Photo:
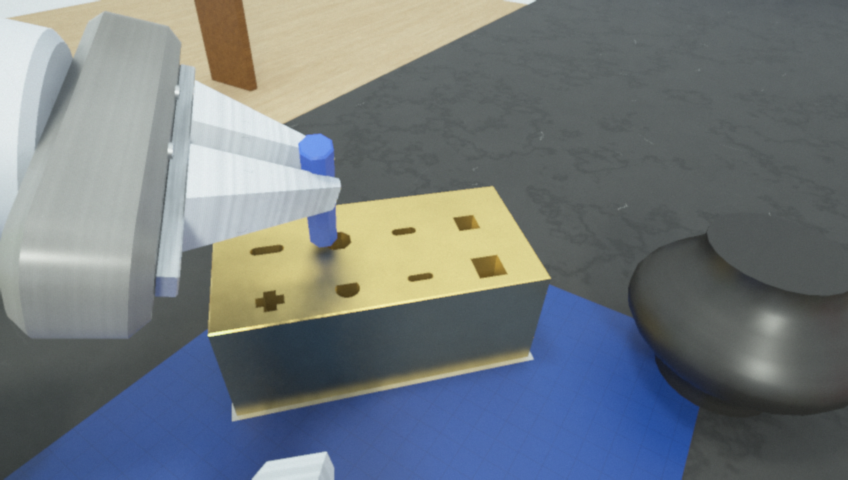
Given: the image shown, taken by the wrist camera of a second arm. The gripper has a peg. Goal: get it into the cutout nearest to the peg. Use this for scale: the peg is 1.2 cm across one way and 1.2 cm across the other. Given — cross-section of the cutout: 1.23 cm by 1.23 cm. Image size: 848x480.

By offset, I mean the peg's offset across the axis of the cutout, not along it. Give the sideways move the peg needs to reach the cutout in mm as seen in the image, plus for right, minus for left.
+6.2 mm
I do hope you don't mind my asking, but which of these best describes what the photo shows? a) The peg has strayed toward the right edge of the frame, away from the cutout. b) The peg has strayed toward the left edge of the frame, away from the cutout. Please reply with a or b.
b
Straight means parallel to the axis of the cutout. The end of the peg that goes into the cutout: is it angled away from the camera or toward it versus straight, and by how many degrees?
Away from the camera, 17°
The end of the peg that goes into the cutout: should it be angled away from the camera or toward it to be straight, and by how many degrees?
Toward the camera, 17°
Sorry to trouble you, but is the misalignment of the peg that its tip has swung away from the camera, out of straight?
Yes
